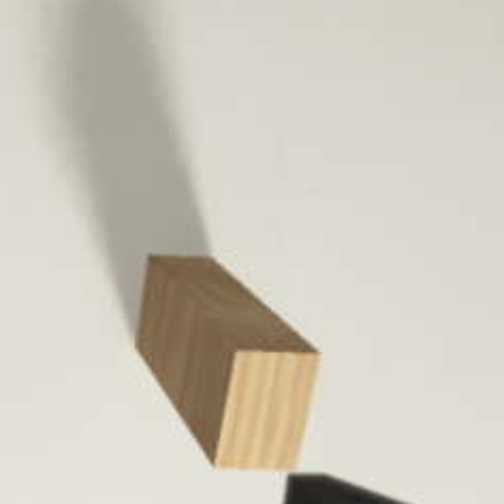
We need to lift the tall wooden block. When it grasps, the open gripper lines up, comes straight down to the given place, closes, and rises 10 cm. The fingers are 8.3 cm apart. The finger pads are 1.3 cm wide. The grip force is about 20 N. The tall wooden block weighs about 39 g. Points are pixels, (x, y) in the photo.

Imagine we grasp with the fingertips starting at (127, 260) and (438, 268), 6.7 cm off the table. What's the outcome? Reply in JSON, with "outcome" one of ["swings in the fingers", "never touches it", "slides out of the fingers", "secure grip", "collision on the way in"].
{"outcome": "never touches it"}
